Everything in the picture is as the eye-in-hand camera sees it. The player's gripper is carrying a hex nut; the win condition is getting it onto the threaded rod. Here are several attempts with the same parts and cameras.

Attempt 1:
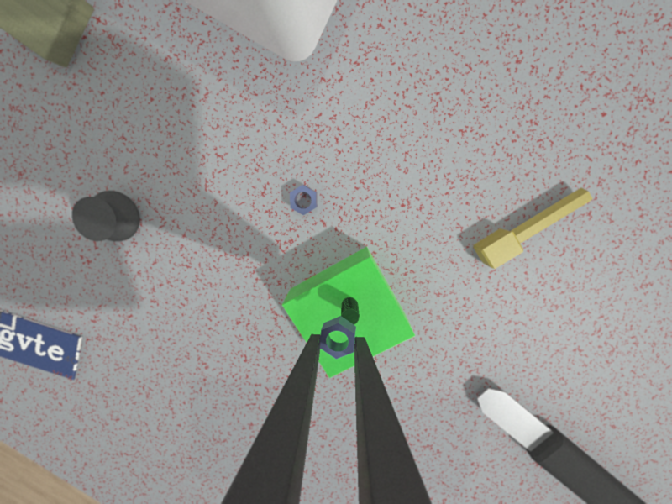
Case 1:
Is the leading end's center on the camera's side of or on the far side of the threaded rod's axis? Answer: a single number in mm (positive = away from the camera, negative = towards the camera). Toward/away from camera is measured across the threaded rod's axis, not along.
2
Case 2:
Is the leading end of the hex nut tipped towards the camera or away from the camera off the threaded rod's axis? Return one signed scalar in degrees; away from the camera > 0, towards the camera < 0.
0

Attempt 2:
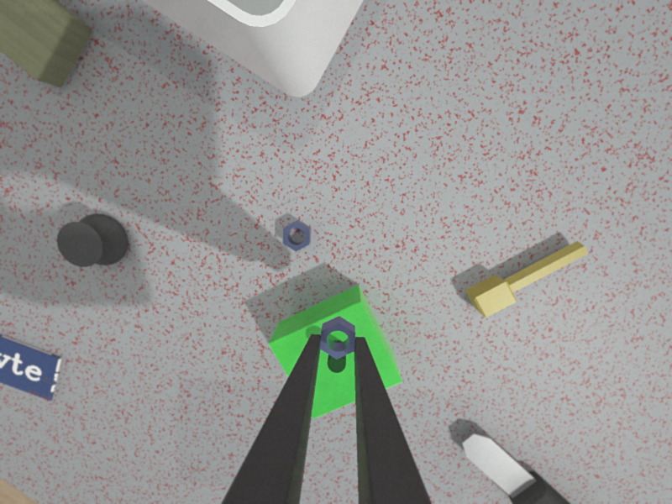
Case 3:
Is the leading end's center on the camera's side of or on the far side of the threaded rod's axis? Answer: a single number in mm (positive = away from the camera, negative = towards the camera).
-16
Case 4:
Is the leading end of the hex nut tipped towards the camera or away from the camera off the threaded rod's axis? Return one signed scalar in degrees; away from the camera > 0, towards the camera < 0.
0

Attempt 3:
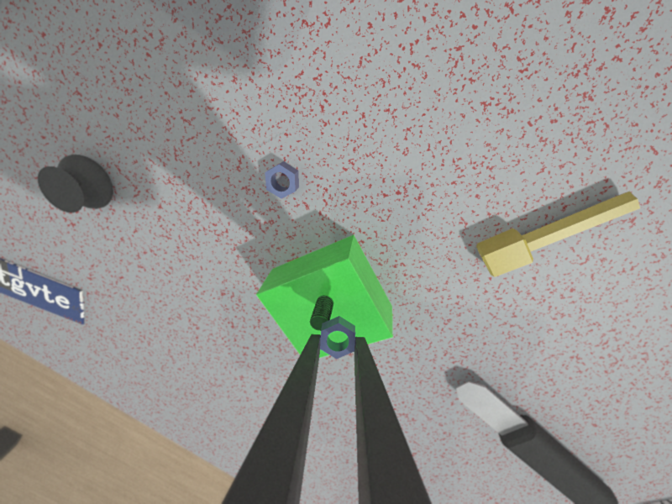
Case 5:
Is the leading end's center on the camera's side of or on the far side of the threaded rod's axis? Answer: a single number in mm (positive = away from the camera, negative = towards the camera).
0
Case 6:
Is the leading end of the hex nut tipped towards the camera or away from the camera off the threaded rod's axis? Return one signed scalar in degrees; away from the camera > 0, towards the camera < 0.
16

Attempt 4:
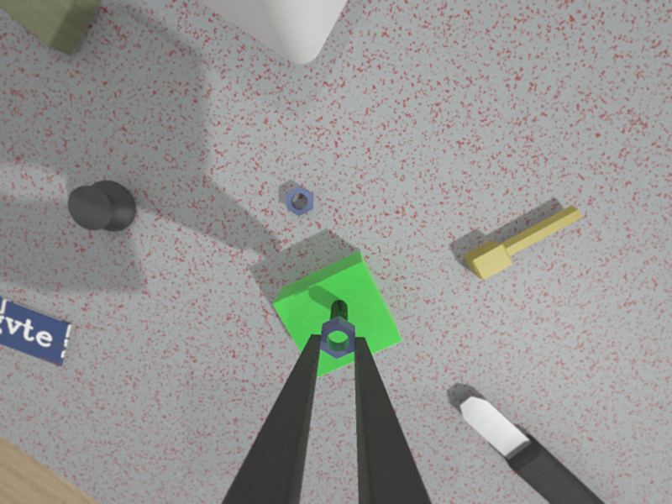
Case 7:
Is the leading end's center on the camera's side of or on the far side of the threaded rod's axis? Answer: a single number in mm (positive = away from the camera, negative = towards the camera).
0
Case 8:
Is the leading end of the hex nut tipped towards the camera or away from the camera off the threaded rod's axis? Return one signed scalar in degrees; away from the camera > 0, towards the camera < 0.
0

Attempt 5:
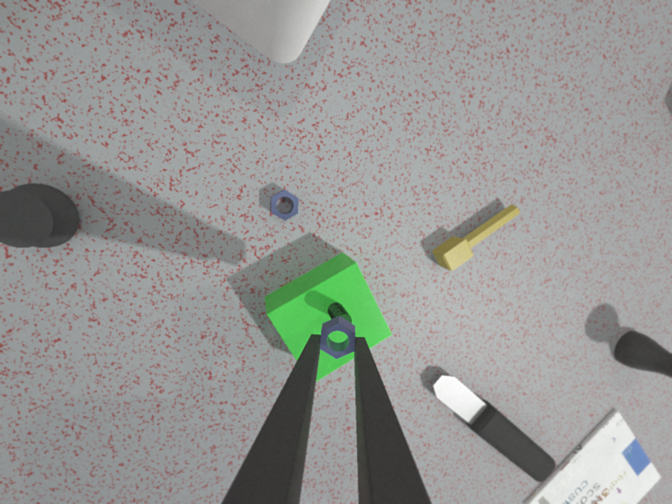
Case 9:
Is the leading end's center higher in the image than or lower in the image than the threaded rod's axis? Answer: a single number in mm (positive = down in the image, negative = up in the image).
-1
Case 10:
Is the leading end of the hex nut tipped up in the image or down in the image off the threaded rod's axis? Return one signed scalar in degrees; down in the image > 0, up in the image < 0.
0

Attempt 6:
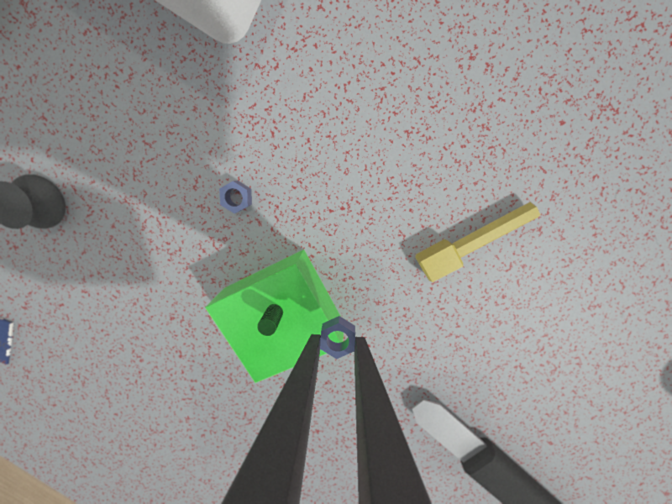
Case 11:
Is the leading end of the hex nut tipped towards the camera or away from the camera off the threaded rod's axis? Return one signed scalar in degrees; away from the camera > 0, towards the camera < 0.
4

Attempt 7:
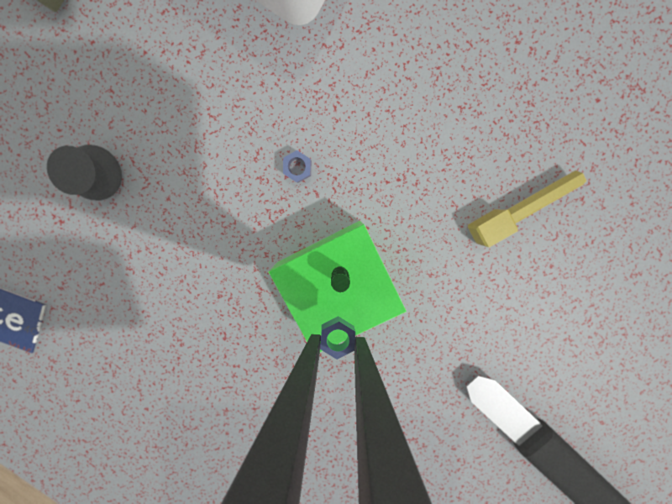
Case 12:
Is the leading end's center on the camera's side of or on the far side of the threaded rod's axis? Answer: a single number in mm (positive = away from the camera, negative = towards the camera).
19
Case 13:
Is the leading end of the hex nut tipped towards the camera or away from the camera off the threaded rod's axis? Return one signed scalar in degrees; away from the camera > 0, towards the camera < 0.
3

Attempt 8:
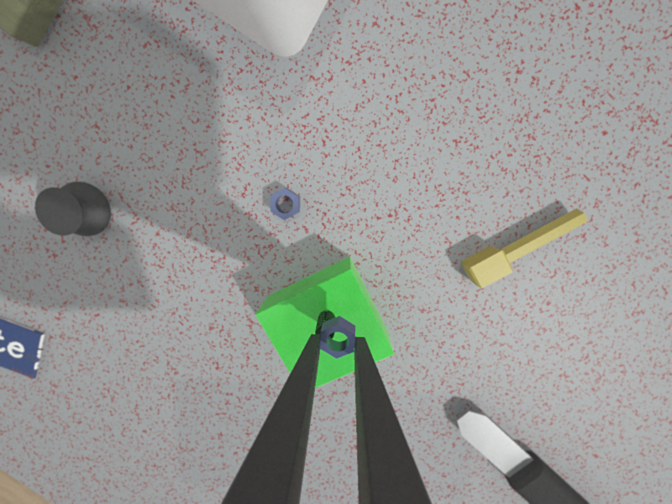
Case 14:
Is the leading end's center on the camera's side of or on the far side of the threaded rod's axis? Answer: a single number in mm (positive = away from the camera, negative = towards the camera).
-2
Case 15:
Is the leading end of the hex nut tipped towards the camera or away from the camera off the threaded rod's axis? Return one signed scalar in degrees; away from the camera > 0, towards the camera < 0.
-5
